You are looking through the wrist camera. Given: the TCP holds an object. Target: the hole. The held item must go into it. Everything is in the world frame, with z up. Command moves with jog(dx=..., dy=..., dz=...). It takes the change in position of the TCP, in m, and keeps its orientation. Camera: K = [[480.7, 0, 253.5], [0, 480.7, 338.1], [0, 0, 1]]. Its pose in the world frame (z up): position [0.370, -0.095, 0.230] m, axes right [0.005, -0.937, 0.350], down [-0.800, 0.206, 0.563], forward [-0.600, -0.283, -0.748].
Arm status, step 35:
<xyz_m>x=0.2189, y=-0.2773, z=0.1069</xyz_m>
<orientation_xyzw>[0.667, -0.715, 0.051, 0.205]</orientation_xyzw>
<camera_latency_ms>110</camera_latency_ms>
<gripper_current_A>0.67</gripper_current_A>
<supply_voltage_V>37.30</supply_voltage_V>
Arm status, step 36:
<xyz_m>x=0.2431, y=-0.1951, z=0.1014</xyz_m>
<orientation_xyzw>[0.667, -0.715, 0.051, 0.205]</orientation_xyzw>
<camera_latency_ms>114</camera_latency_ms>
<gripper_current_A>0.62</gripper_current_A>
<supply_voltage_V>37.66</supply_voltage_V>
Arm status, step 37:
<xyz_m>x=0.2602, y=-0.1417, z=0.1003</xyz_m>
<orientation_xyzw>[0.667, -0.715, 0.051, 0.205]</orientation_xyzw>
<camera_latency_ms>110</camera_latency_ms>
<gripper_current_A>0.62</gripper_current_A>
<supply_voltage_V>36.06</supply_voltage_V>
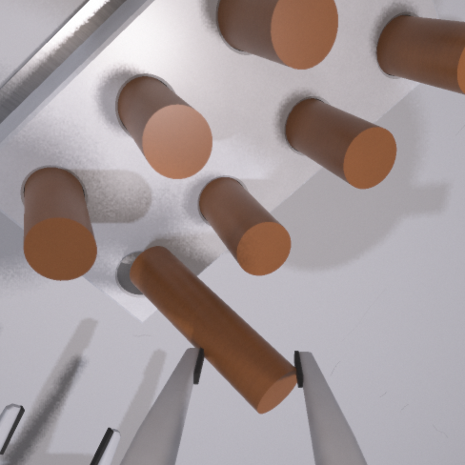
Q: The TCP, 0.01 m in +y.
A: jog(dx=0.0000, dy=0.0100, dz=0.0000)

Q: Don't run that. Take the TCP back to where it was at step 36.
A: jog(dx=-0.0171, dy=-0.0534, dz=0.0011)
